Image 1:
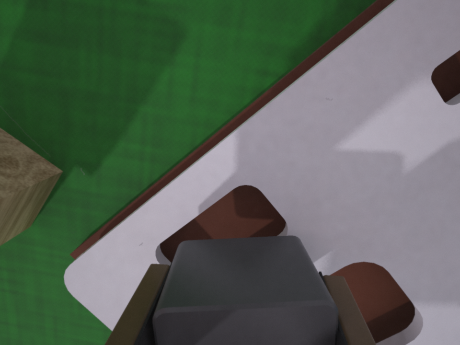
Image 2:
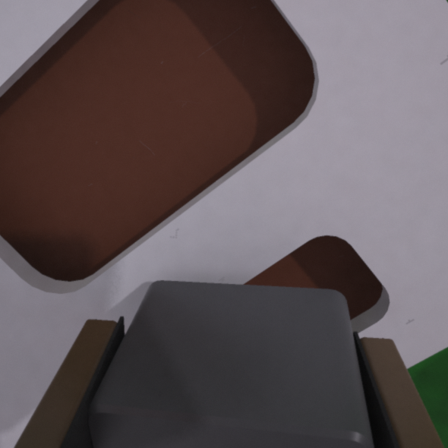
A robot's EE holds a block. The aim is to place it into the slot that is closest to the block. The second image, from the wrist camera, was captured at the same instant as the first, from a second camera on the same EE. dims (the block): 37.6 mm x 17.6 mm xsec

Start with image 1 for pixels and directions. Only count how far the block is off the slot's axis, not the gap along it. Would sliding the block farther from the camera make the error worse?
Yes
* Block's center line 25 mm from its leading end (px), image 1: [245, 327]
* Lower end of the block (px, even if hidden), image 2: [244, 320]
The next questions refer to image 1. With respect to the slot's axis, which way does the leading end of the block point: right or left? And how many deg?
Left, 5 degrees
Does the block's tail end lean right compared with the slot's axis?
Yes
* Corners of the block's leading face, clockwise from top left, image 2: [150, 280], [343, 290], [339, 360], [159, 345]
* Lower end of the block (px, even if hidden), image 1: [240, 262]
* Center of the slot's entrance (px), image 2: [278, 322]
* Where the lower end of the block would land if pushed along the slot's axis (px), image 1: [240, 253]
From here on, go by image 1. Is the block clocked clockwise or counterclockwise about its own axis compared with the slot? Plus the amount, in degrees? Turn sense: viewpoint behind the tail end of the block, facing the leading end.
Clockwise, 37 degrees
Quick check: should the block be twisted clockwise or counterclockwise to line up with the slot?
counterclockwise
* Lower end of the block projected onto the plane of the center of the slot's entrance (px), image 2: [244, 305]
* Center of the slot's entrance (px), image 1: [219, 242]
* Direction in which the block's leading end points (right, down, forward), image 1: [-0.01, -0.23, 0.97]
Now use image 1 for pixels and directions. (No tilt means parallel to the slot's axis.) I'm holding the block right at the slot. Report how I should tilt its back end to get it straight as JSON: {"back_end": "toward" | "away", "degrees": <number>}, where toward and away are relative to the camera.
{"back_end": "away", "degrees": 5}
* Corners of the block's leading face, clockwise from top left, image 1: [179, 241], [299, 236], [298, 283], [183, 288]
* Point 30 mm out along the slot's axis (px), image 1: [202, 319]
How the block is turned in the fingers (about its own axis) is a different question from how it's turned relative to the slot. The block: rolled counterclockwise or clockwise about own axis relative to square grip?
Counterclockwise
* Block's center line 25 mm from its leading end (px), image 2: [227, 441]
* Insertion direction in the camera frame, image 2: [0.07, -0.30, 0.95]
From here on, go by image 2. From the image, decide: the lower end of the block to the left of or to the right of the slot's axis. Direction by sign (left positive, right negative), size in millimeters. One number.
6.8
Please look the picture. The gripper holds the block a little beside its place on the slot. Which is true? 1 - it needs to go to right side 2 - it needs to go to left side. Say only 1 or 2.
1
